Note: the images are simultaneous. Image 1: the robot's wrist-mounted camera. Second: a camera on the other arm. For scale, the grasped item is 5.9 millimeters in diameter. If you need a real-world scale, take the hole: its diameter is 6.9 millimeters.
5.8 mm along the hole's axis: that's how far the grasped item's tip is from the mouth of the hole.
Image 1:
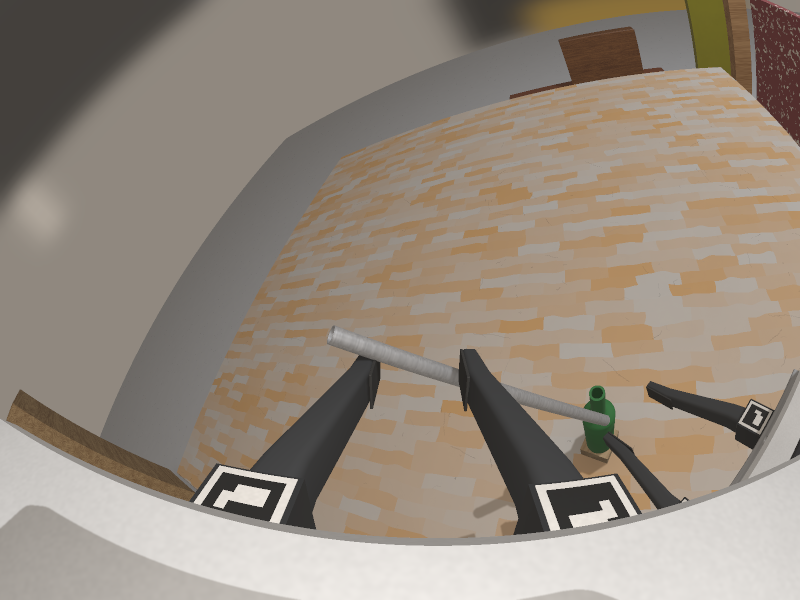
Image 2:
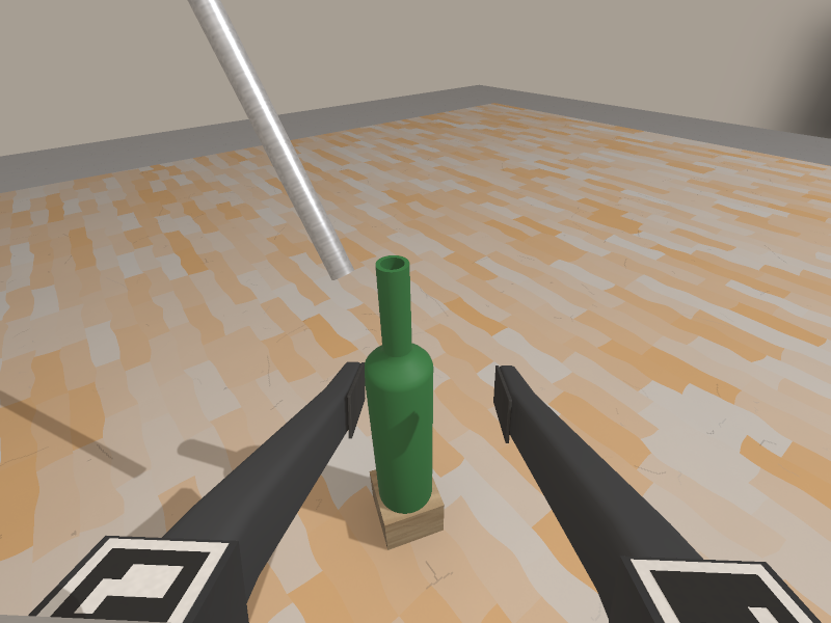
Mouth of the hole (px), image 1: (597, 393)
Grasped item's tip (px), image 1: (605, 420)
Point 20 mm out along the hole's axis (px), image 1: (595, 379)
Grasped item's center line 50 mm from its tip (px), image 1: (549, 405)
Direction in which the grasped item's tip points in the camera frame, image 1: [0.85, 0.35, 0.39]
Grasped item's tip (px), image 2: (343, 274)
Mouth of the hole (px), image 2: (392, 263)
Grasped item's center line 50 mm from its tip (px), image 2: (234, 61)
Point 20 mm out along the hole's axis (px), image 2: (388, 193)
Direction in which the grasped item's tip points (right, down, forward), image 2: [0.41, 0.87, 0.26]
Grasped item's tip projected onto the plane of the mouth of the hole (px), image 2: (346, 295)
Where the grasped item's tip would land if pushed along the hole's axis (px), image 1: (605, 423)

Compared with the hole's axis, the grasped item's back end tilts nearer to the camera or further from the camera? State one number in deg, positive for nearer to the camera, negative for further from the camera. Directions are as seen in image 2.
-22

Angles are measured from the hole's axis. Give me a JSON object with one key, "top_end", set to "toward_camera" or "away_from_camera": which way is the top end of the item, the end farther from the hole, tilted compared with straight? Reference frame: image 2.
{"top_end": "away_from_camera"}

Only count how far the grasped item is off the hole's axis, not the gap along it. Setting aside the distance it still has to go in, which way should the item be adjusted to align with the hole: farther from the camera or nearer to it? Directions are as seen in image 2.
Farther

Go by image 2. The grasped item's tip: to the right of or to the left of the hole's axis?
Left

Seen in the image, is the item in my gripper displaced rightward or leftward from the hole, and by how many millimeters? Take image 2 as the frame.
Leftward, 13 mm

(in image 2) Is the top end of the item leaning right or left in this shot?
Left.

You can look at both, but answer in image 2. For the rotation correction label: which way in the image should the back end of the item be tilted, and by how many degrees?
Right, 20°

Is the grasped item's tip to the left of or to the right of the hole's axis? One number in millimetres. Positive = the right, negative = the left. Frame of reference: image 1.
4

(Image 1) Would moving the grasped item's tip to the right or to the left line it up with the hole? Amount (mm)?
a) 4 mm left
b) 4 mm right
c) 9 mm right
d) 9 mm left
a
